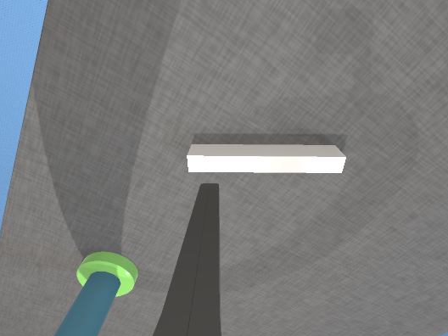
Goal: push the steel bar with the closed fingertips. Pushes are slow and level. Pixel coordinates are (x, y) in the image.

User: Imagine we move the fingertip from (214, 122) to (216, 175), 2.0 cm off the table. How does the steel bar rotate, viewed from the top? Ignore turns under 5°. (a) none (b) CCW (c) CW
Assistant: b
